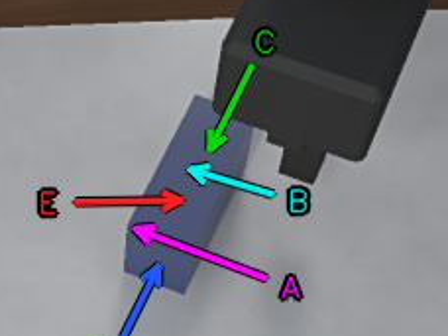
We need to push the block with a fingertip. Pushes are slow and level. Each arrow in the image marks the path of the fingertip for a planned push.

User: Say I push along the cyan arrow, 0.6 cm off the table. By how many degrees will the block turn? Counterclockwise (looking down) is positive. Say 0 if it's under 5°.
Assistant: 35

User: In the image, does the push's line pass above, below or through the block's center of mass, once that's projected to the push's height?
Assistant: Above it

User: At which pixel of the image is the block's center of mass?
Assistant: (189, 193)

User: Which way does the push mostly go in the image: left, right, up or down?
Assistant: left
